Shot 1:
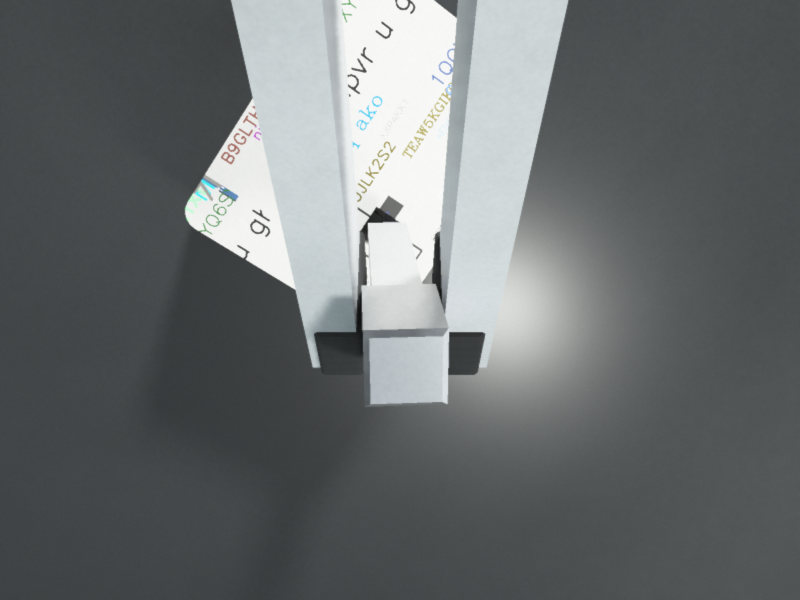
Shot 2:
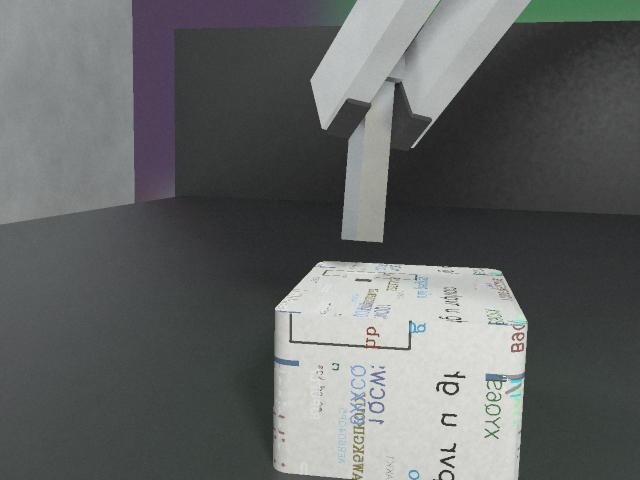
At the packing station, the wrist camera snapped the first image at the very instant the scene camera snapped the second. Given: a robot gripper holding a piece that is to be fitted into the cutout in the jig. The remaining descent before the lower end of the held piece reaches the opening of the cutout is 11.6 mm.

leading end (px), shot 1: (387, 241)
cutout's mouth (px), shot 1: (381, 233)
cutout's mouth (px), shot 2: (360, 275)
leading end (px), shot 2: (361, 240)
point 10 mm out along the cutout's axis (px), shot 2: (361, 245)
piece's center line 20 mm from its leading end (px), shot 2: (366, 179)
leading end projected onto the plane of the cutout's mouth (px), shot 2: (360, 275)
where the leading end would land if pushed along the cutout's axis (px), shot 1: (381, 233)
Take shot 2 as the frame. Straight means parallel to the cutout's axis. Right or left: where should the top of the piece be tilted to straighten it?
left
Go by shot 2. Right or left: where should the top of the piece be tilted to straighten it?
left
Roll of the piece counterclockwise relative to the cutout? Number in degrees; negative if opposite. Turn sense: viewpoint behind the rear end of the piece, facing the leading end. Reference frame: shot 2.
+35.6
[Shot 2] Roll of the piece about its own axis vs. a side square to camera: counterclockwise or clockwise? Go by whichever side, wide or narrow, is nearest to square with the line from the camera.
counterclockwise
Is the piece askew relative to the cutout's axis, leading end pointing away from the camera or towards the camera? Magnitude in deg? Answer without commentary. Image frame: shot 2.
7.4° towards
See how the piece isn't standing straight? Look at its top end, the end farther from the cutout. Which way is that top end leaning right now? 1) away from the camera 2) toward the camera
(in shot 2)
1
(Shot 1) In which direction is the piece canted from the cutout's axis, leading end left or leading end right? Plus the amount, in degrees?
6.0° right
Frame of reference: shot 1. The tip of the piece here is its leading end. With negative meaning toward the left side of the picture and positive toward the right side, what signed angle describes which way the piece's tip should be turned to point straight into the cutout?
-6.0°
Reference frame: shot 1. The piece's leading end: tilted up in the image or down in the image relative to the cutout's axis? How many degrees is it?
5.2° up
